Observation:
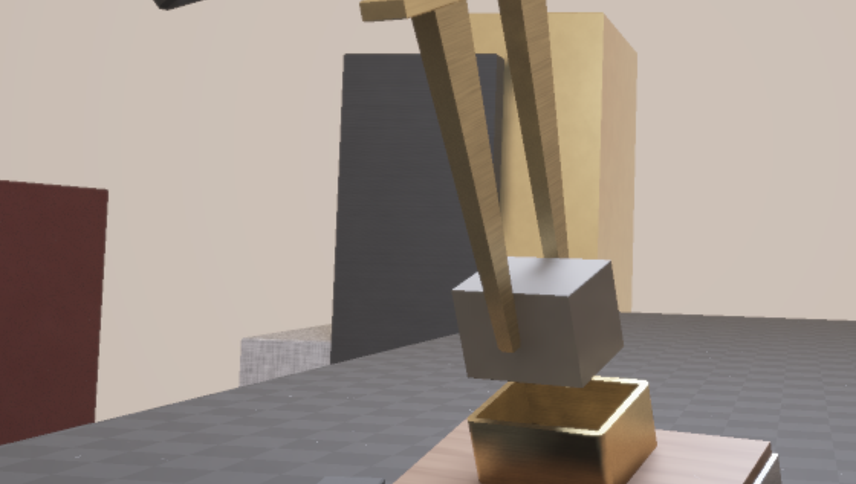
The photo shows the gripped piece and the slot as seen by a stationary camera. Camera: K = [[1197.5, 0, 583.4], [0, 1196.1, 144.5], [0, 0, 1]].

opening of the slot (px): [558, 400]
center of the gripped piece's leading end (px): [546, 362]
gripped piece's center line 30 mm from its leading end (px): [532, 276]
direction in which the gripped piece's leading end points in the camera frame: [0.15, 0.96, 0.24]
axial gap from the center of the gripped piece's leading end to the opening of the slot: 7.2 mm
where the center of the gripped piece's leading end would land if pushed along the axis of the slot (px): [549, 382]
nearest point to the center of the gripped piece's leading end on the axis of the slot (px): [555, 379]
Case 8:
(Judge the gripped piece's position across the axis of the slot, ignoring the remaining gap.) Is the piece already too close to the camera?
No
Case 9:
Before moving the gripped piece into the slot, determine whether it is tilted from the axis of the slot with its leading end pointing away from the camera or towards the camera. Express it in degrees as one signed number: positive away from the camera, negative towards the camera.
0
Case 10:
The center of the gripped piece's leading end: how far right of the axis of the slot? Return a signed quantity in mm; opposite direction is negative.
-1.8
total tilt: 0°
